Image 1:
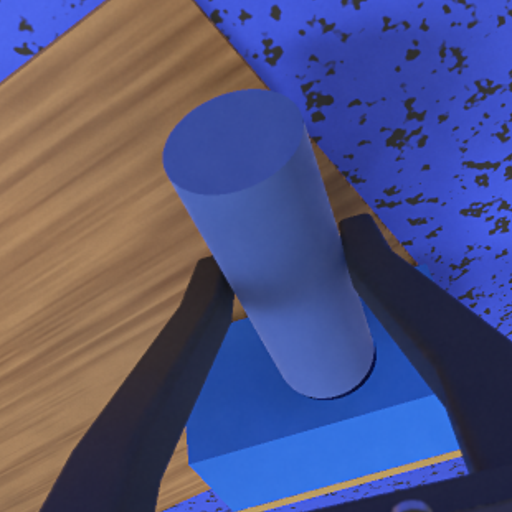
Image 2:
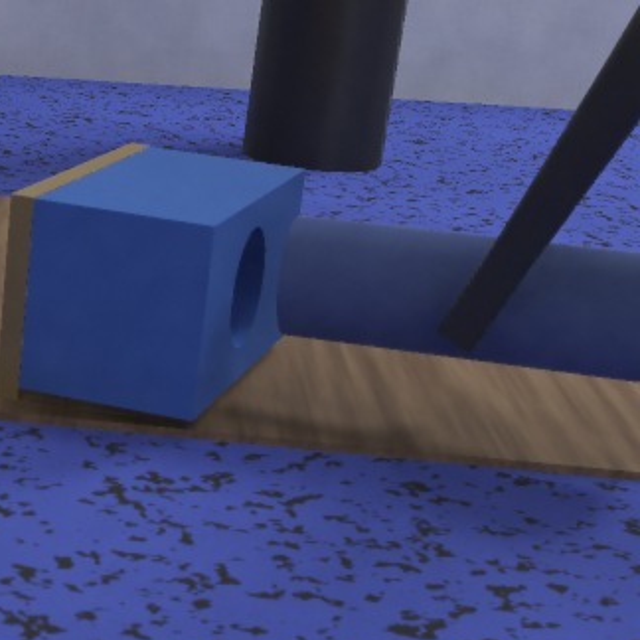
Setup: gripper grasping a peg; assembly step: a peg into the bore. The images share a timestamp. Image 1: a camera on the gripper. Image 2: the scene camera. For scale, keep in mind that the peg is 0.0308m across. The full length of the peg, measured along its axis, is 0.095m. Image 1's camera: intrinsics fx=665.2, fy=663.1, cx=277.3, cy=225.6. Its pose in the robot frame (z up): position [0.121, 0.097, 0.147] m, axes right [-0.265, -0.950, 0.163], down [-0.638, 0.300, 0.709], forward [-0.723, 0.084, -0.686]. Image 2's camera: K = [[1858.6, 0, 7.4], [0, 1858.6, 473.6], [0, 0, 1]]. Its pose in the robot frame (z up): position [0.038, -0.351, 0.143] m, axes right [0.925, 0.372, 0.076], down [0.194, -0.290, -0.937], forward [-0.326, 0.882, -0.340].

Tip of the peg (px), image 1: [325, 352]
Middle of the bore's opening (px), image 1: [329, 356]
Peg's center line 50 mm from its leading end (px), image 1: [285, 262]
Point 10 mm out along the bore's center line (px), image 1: [322, 340]
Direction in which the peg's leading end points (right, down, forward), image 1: [0.26, 0.61, 0.75]
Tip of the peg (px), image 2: [292, 275]
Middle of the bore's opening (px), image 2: [248, 287]
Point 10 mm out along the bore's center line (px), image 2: [285, 293]
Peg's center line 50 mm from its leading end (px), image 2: [489, 299]
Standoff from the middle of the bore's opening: 11 mm
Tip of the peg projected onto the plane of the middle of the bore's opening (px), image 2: [250, 268]
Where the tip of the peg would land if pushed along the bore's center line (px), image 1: [332, 369]
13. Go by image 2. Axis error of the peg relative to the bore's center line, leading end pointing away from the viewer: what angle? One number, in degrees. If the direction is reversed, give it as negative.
0.6
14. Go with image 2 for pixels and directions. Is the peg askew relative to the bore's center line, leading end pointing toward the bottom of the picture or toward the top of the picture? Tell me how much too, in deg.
Down, 2.2°
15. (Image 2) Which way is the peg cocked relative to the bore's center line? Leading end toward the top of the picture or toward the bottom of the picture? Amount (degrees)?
Down, 2.2°
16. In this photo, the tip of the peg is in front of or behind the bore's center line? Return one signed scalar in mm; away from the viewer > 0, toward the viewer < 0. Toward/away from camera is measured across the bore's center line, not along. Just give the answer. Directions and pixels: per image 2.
-1
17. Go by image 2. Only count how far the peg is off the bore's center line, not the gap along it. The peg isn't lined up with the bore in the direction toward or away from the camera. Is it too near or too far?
Too near
